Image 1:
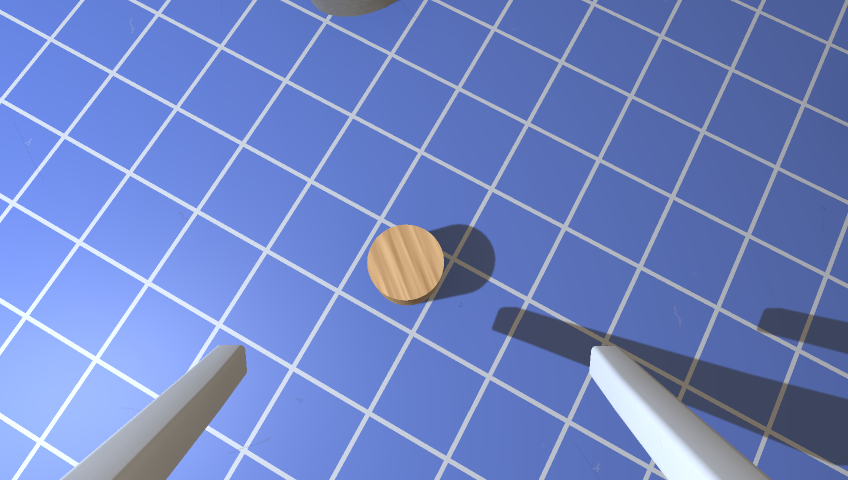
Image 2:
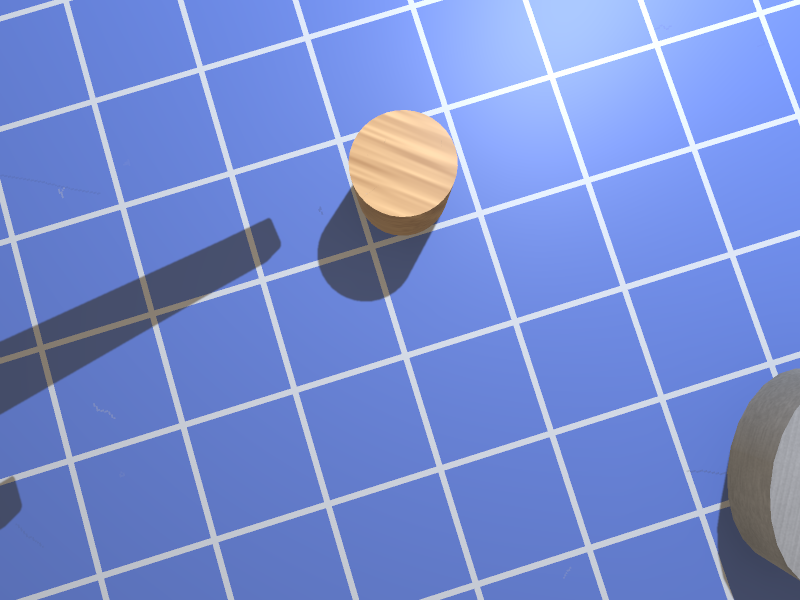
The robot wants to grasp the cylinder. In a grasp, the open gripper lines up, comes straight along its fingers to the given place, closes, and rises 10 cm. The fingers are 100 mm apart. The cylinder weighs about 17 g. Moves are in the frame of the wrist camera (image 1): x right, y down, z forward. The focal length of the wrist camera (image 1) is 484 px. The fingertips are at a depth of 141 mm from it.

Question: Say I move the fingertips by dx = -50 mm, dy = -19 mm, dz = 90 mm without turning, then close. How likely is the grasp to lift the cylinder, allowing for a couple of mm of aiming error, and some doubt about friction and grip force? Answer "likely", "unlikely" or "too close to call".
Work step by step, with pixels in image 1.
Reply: Open fingertips: [211, 273] and [421, 274]
Their height above the table: 16 mm
Way in: a finger hits the cylinder at [423, 295].
Answer: unlikely

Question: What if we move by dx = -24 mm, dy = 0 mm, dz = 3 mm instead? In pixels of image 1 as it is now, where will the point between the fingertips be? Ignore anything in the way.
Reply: [337, 358]

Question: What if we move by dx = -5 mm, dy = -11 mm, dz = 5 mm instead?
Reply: [403, 320]
